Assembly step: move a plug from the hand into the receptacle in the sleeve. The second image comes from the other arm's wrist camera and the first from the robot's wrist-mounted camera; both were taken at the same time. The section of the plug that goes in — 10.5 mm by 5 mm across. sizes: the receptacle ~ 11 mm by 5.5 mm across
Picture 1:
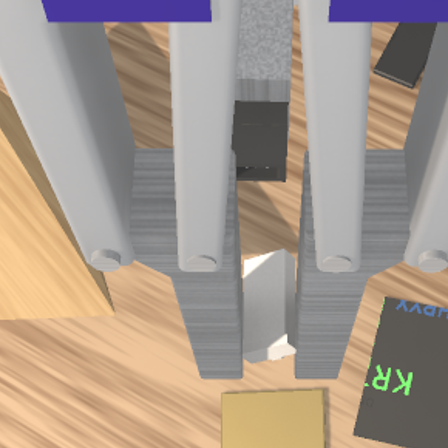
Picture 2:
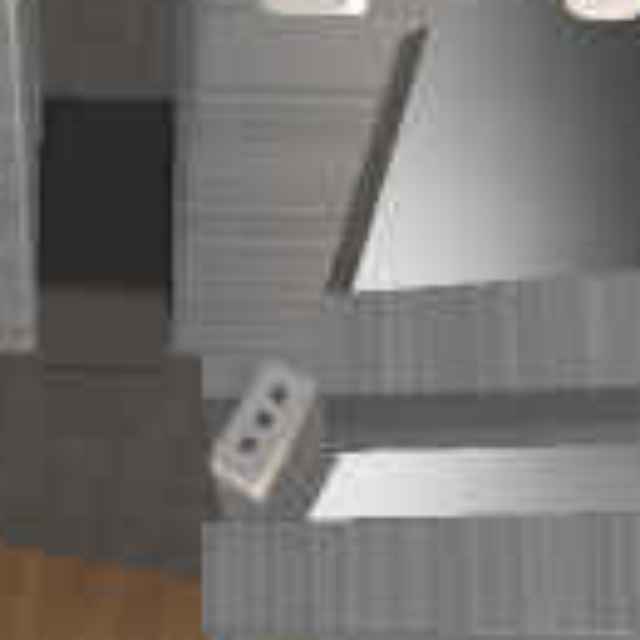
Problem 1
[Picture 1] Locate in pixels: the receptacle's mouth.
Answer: [256, 172]
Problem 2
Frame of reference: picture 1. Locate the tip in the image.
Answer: [269, 258]
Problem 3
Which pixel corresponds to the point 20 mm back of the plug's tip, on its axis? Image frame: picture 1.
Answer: [269, 341]
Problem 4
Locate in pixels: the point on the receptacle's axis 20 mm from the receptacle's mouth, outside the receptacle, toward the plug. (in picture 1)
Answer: [253, 249]
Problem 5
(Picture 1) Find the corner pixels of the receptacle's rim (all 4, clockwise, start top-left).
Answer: [233, 166], [279, 167], [279, 178], [234, 177]
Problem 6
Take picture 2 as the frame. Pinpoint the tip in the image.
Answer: [263, 419]
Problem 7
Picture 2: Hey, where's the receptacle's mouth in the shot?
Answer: [103, 331]
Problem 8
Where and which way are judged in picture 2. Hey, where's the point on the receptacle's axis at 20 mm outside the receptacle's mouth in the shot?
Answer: [101, 427]
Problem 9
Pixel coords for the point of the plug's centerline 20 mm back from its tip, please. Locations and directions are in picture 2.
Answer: [280, 492]
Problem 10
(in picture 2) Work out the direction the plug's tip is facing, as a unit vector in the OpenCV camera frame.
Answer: [-0.13, -0.33, -0.93]
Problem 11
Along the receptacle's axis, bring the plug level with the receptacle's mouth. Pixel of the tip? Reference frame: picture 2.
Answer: [286, 286]
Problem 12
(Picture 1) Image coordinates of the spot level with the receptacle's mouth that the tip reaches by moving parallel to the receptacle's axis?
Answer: [273, 144]
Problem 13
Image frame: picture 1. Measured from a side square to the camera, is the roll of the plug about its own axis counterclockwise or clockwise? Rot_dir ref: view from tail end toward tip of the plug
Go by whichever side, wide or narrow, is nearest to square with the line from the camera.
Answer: counterclockwise
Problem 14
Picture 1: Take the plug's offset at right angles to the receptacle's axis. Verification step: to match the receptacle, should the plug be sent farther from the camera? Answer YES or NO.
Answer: YES
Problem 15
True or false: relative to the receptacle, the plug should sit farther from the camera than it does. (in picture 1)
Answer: True
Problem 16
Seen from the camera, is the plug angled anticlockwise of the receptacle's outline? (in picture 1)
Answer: Yes
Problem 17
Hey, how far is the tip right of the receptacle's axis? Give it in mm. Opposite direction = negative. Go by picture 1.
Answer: 4
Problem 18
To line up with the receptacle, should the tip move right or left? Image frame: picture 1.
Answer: left
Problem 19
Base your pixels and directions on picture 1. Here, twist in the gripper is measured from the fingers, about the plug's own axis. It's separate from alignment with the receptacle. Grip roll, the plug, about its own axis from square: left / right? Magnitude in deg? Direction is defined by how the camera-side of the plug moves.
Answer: left, 30.7 degrees
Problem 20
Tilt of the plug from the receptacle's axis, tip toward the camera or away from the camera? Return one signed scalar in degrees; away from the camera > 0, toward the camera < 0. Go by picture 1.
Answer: 7.8
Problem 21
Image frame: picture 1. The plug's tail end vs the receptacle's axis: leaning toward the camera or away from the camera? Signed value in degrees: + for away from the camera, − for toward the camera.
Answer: -7.8
